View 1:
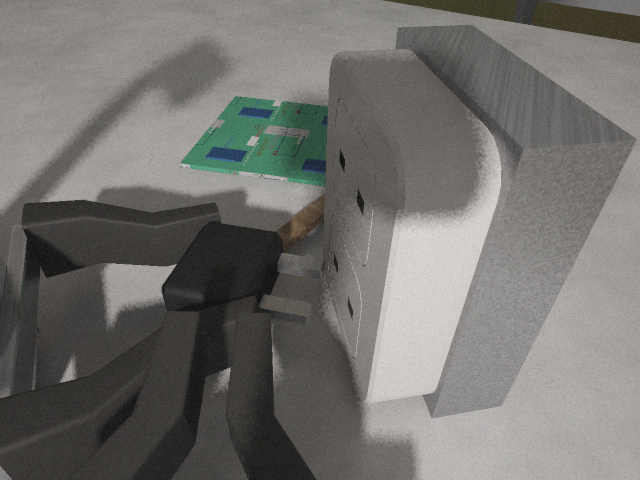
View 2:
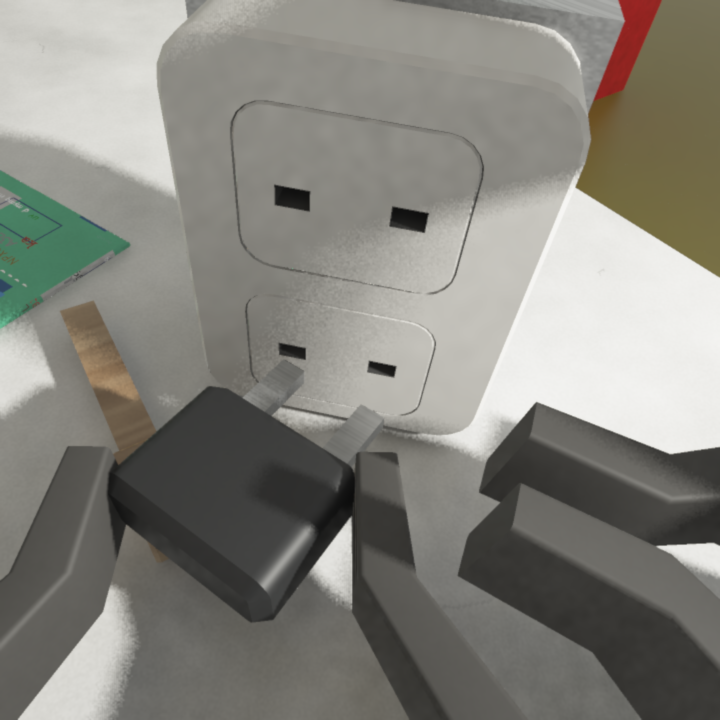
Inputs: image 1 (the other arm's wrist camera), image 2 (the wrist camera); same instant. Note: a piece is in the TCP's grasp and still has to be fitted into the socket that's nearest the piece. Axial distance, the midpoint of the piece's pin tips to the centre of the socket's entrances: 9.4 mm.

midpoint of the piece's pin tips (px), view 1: (316, 290)
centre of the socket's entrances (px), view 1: (342, 284)
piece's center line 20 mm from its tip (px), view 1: (261, 280)
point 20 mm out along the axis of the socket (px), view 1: (285, 291)
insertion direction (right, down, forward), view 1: [0.98, -0.11, 0.16]
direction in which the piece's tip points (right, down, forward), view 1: [0.98, 0.16, -0.15]
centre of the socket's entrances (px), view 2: (336, 360)
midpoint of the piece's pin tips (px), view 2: (333, 391)
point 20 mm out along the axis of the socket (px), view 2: (317, 427)
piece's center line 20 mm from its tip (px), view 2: (277, 451)
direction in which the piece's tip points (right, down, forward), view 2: [0.56, -0.60, 0.57]
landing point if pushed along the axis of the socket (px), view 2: (341, 361)
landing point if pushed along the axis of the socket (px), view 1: (343, 287)

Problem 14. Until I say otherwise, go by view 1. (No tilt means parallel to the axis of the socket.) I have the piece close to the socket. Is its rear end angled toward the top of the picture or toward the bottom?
Top

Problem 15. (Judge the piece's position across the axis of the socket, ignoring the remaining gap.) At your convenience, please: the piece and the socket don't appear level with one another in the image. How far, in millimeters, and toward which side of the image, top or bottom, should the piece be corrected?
Toward the top, 0.9 mm

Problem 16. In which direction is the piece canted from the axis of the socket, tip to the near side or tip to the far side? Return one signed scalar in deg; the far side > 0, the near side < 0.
-17

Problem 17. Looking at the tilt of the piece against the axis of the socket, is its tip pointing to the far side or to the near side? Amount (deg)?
17 degrees to the near side

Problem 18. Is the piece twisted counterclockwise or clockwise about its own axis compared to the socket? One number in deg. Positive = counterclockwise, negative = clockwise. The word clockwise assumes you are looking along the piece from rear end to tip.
2

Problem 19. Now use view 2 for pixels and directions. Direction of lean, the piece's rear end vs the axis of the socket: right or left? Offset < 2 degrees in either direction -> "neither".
left
